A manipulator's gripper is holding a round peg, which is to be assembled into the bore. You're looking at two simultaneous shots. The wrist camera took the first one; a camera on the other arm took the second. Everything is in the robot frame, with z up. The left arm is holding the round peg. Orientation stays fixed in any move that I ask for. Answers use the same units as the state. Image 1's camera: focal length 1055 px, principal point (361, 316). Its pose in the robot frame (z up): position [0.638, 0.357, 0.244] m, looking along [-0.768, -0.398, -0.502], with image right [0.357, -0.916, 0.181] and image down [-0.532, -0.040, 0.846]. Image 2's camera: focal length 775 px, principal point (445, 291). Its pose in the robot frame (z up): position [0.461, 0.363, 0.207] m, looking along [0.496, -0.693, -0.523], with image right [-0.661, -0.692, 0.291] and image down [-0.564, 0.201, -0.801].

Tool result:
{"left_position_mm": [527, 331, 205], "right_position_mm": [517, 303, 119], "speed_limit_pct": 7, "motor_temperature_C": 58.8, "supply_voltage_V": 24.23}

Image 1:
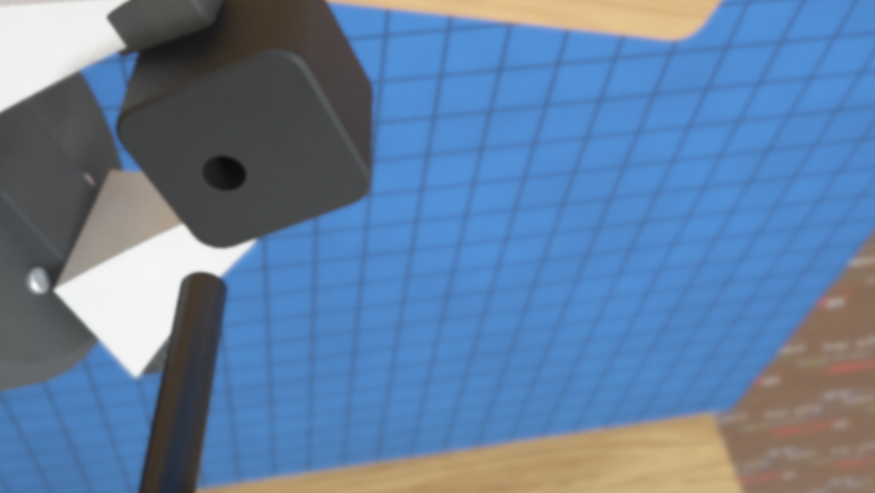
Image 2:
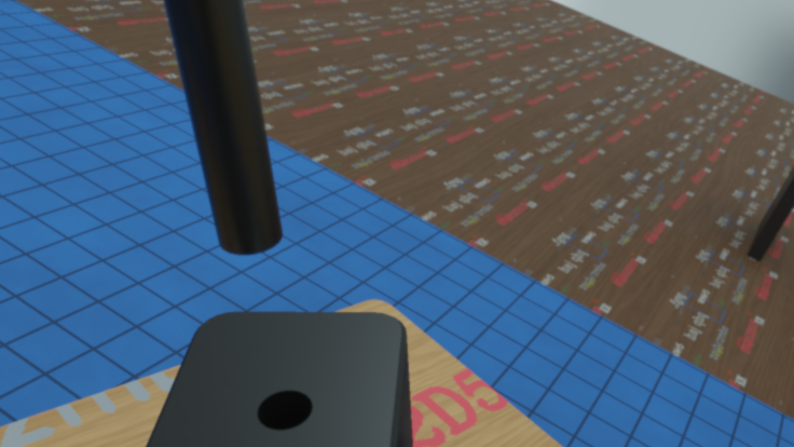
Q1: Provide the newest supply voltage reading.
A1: 24.23 V
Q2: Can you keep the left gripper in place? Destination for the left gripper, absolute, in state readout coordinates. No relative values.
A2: [527, 331, 205]
